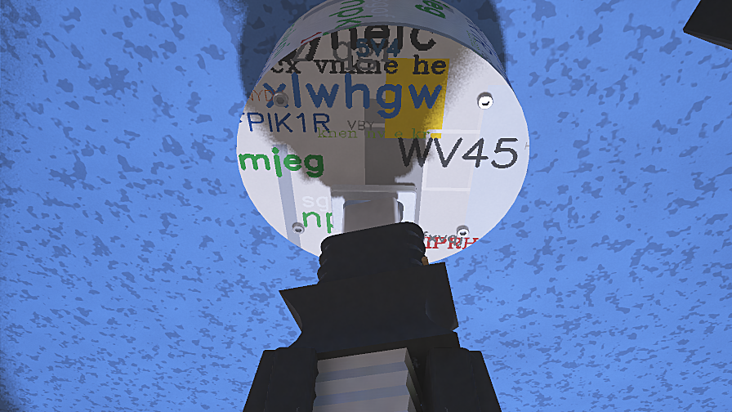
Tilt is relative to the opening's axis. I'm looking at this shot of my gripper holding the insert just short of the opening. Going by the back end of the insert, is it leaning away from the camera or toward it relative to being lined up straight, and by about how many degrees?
Toward the camera, 2°

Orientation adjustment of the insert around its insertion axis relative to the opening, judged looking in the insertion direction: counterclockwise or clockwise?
clockwise

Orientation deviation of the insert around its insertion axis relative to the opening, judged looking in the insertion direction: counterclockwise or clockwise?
counterclockwise

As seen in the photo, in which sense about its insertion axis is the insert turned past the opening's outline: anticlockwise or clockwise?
anticlockwise

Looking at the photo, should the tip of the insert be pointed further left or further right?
It should be pointed further right.

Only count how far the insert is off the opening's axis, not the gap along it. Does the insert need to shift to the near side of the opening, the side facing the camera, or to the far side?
far

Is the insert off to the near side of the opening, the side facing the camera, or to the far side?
near
